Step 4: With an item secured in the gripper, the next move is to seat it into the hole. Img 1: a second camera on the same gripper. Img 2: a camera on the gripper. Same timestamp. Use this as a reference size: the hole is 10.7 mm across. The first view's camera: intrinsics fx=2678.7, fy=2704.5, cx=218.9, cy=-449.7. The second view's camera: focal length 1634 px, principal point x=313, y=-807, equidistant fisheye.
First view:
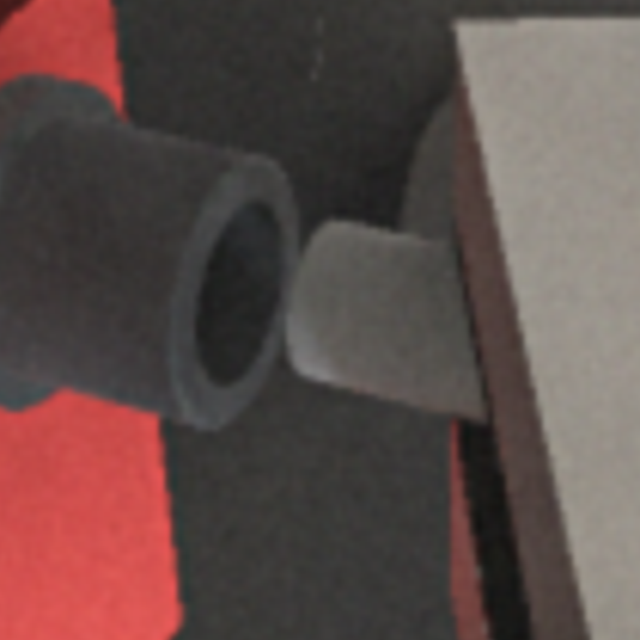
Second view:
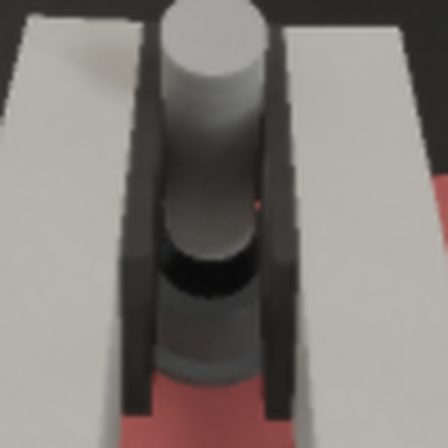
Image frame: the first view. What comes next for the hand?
Move the item 1 mm down in the image and 2 mm closer to the camera. Then guide it straight in.
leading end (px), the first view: x=322, y=297
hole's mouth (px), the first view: x=241, y=292
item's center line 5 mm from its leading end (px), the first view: x=400, y=317
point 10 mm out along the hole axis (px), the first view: x=397, y=332
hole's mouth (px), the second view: x=209, y=254
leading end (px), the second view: x=210, y=222
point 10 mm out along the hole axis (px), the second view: x=209, y=214
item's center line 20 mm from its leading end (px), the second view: x=211, y=133
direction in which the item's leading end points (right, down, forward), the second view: [-0.05, 0.88, 0.47]
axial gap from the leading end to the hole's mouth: 4 mm
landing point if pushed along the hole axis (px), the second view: x=209, y=240
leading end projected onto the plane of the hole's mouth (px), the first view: x=255, y=280
